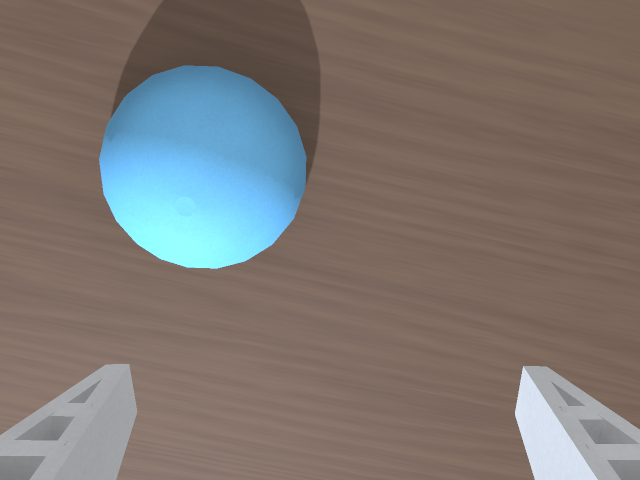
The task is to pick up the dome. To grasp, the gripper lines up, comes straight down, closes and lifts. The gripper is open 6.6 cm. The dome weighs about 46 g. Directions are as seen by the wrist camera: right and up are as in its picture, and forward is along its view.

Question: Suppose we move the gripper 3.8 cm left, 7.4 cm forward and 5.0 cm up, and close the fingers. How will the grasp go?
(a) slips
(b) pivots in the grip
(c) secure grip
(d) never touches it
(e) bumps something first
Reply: a

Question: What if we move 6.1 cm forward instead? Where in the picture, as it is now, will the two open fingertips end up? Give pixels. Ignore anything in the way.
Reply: (202, 333) and (445, 334)

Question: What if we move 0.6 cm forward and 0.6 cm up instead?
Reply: (142, 346) and (507, 347)

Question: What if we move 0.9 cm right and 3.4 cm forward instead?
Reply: (217, 352) and (509, 353)
